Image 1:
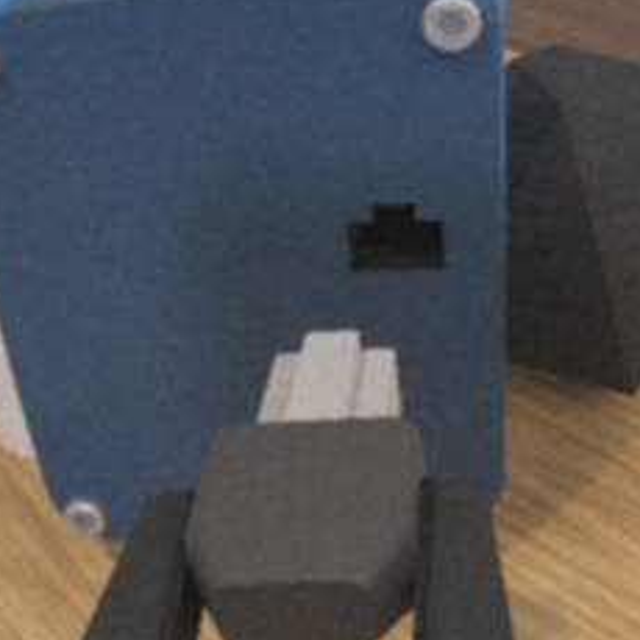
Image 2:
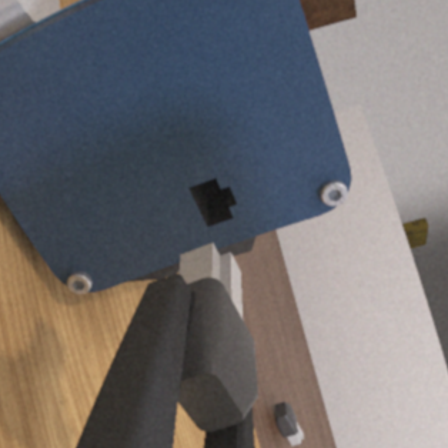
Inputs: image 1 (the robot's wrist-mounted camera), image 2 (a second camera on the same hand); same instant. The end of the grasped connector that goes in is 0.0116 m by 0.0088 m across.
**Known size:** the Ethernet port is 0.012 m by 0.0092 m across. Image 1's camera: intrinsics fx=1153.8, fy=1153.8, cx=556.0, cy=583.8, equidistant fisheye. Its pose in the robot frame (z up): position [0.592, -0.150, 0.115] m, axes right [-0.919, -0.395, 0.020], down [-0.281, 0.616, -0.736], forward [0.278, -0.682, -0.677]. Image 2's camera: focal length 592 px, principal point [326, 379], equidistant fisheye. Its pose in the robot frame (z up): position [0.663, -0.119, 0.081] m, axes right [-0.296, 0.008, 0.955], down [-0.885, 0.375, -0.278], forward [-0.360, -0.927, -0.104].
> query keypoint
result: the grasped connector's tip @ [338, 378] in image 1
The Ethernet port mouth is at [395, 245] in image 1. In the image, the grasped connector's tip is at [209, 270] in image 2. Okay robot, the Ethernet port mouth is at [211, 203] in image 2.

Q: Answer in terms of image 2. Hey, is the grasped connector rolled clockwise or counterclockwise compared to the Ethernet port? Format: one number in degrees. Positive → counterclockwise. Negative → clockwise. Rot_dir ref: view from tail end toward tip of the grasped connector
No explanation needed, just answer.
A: 1
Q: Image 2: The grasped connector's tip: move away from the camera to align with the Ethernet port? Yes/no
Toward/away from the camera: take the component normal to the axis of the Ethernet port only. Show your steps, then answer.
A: Image 2: tip at [209, 270], Ethernet port at [211, 203]
Image 1: tip at [338, 378], Ethernet port at [395, 245]
Let g be the gap along the axis, d the offset away from image 2's camera, and s the offset to the right in image 2
s ≈ 0.1 mm
In image 2 it looks 13.0 mm out along the axis: 0.49 g + 0.87 d = 13.0
In image 1 it looks -3.5 mm across the axis (right is positive): 0.98 d + 0.21 s = -3.5
Solving: g = 32.9 mm, d = -3.6 mm
So: yes
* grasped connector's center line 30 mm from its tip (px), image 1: [300, 584]
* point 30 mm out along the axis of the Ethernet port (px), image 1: [374, 374]
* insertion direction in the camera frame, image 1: [-0.04, -0.68, 0.73]
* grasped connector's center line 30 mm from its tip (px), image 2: [207, 385]
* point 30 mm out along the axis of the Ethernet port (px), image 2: [208, 276]
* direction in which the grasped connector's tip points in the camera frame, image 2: [-0.14, -0.72, 0.68]
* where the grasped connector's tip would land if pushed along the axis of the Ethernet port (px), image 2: [212, 190]
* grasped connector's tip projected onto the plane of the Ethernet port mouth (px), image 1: [369, 235]
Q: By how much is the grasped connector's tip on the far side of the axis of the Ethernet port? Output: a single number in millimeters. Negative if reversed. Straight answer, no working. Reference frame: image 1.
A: -0.7
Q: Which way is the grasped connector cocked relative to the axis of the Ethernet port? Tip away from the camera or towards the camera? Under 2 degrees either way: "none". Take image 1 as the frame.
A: none
